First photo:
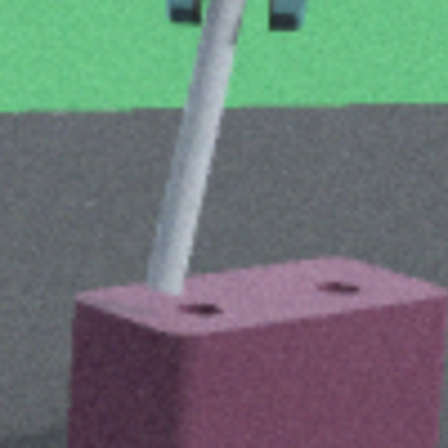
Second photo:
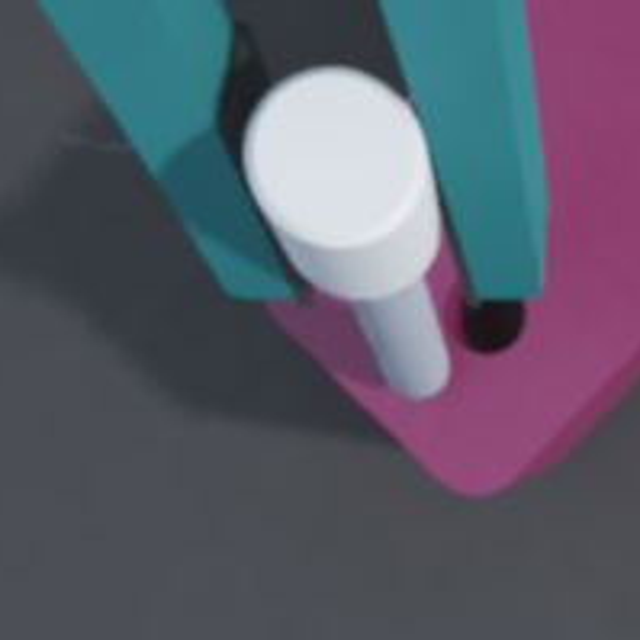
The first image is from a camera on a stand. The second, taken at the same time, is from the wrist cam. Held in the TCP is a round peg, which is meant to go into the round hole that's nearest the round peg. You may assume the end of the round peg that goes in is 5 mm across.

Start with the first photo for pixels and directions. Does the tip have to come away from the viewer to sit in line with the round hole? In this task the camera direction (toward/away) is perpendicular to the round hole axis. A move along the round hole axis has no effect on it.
Yes

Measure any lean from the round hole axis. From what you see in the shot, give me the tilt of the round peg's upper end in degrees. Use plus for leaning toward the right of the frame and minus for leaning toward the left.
9°

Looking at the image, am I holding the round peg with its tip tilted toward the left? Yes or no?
Yes

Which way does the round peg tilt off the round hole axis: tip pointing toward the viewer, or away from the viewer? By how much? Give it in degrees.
12° toward
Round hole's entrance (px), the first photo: [199, 309]
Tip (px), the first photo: [162, 291]
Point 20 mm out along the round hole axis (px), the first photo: [208, 166]
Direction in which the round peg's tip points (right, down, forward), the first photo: [-0.21, 0.97, 0.06]
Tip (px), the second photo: [416, 365]
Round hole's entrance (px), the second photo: [485, 312]
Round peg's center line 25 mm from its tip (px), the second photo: [388, 294]
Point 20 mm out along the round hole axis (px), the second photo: [432, 314]
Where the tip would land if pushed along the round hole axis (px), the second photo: [425, 364]
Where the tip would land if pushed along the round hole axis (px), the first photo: [161, 313]

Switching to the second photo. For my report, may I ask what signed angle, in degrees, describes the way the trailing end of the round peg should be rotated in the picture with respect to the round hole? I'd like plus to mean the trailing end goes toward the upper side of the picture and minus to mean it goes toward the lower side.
-12°

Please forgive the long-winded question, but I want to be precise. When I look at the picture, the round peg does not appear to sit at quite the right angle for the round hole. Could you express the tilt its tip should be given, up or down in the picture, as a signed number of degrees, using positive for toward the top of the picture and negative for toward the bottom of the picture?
+12°
